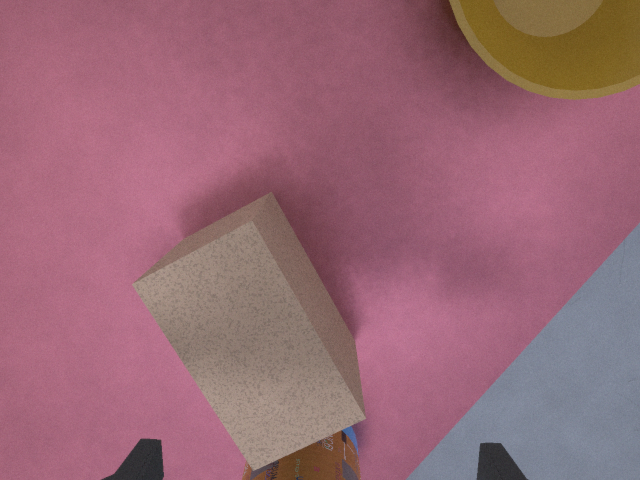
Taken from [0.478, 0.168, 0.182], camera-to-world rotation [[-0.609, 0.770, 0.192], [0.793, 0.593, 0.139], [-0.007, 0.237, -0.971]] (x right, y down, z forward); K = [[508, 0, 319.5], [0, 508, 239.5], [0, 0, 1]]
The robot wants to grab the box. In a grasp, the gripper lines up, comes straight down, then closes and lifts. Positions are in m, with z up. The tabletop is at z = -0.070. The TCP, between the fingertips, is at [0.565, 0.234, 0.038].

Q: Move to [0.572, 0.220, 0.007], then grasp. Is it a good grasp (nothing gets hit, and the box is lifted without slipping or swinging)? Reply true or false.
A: false

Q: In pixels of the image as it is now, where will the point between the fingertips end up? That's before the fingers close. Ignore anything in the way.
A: [281, 401]

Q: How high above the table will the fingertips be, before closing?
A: 0.077 m

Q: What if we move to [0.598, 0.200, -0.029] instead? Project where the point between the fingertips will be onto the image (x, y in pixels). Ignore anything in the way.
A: [219, 373]

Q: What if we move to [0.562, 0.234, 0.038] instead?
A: [325, 453]

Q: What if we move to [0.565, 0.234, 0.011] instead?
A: [320, 412]
